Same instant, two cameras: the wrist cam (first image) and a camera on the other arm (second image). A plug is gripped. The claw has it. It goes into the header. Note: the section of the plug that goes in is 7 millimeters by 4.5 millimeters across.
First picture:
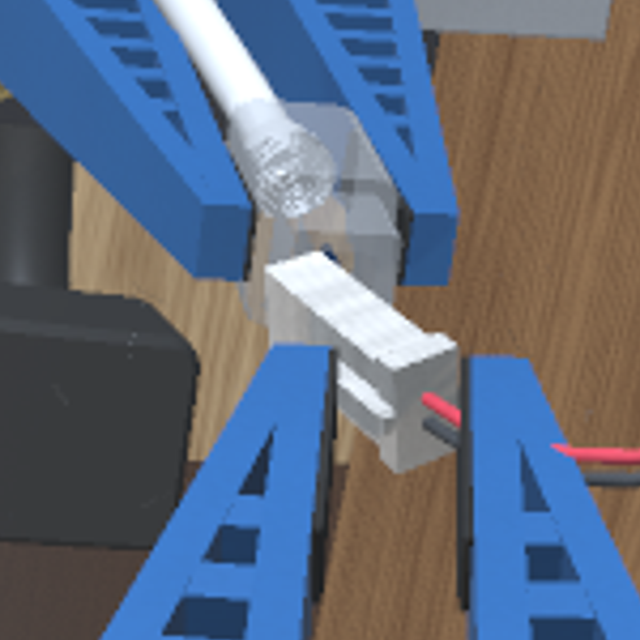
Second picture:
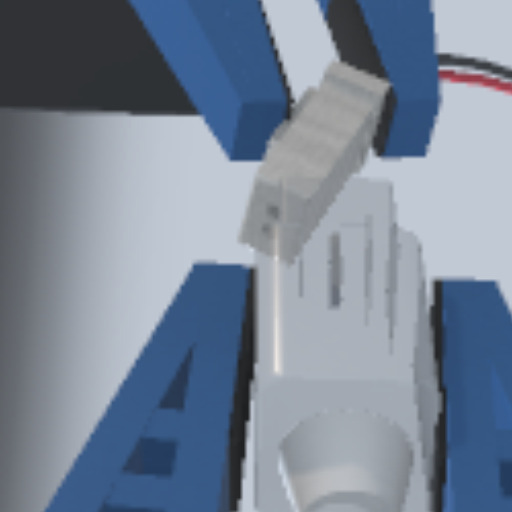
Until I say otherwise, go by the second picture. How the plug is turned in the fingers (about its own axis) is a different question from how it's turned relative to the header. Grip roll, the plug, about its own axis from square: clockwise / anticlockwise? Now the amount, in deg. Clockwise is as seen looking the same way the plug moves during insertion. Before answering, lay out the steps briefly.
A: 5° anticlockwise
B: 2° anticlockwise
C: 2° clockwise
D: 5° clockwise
Across its tip, its midline runs from [244, 209] to [299, 234]
Square in the fingers, that would run from [243, 211] to [300, 232]
So it's rolled about 5° anticlockwise
=> A

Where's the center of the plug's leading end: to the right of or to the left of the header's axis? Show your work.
Tip at [271, 222], header at [333, 237]
Gap along the axis ≈ 3.5 mm
Pushed straight in, it lands at [271, 249]
Its miss has a component of 62.0 px to the left
Scale that way ≈ 13.88 px/mm
Offset = 62.0 / 13.88 = 4.5 mm
=> left

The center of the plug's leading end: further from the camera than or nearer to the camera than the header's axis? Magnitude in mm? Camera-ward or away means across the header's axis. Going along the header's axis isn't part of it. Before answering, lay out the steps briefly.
The second picture: tip at [271, 222], header at [333, 237]
The first picture: tip at [291, 298], header at [340, 297]
Let g be the gap along the axis, d the offset away from the second picture's camera, and s the offset to the right in the second picture
s ≈ -4.5 mm
In the second picture it looks 1.2 mm out along the axis: 0.58 g - 0.81 d - 0.02 s = 1.2
In the first picture it looks -3.3 mm across the axis (right is positive): 0.51 d + 0.86 s = -3.3
Solving: g = 3.5 mm, d = 1.1 mm
=> 1.1 mm further

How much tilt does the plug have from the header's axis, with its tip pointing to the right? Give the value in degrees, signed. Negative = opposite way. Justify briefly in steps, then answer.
Tip at [271, 222]
10 mm back along its center line: [319, 154]
If it were straight, that would be at [272, 149]
The difference has a component of 47.2 px to the right
At about 12.76 px/mm, that's 47.2 / 12.76 = 3.7 mm
Its back end leans asin(3.7 / 10) = 22° that way, so its tip points to the left
=> -22

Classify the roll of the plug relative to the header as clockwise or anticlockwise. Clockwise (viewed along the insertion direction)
anticlockwise

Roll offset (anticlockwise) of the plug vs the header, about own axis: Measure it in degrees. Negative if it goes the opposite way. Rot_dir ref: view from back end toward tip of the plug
12

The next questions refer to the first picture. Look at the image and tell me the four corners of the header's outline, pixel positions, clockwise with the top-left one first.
[315, 251], [378, 255], [365, 341], [303, 338]

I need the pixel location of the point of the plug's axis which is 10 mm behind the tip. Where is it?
[368, 362]

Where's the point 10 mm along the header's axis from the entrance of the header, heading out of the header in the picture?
[368, 359]

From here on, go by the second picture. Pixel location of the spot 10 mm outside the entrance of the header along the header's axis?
[330, 162]

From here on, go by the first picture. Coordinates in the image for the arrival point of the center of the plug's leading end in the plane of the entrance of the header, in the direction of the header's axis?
[283, 278]
